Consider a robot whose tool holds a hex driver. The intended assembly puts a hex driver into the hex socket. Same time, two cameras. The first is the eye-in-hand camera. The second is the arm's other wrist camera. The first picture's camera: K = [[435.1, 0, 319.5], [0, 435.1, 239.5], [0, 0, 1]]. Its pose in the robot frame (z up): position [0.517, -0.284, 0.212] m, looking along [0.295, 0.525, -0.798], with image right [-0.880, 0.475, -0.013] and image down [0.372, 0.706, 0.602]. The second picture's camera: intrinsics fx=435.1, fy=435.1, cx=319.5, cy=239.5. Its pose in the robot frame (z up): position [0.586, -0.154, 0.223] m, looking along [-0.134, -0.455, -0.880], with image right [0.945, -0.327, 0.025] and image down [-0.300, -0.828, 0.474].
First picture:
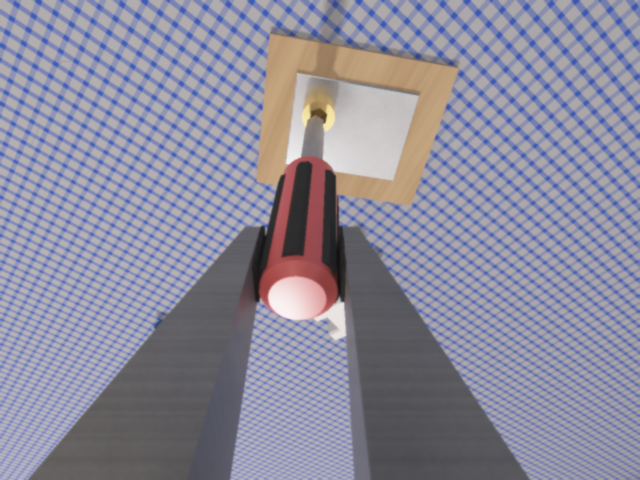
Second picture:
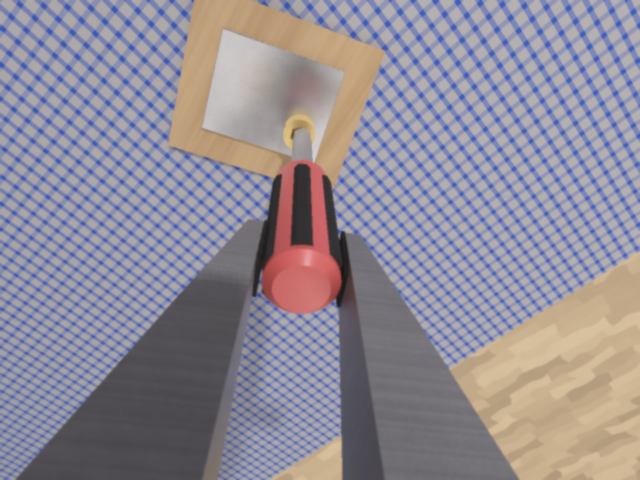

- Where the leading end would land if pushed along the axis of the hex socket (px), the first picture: [315, 119]
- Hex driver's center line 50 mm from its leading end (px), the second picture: [302, 172]

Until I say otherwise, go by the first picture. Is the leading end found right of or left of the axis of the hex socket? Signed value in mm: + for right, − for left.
-1.4

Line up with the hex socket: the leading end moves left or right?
Right
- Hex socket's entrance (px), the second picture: [299, 135]
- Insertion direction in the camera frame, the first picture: [0.01, -0.60, 0.80]

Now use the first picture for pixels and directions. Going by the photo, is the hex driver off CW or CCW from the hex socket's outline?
It's off 10° CCW.
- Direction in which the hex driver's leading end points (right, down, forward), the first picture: [0.03, -0.57, 0.82]
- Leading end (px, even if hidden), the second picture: [302, 136]

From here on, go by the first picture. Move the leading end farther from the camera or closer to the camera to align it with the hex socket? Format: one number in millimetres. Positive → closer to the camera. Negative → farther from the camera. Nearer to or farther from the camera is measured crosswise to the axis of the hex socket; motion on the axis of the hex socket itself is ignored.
1.5

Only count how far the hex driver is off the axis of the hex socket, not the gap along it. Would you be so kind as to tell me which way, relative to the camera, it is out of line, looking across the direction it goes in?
Away from the camera

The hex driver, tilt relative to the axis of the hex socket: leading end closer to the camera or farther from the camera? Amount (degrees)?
Farther, 2 degrees
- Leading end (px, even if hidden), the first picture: [315, 124]
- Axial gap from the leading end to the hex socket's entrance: 5.7 mm
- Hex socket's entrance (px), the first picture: [318, 117]
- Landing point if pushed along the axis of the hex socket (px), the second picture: [302, 133]
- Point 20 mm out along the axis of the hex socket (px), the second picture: [298, 146]

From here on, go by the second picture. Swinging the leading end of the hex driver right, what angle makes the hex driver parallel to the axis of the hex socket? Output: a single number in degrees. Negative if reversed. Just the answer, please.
0
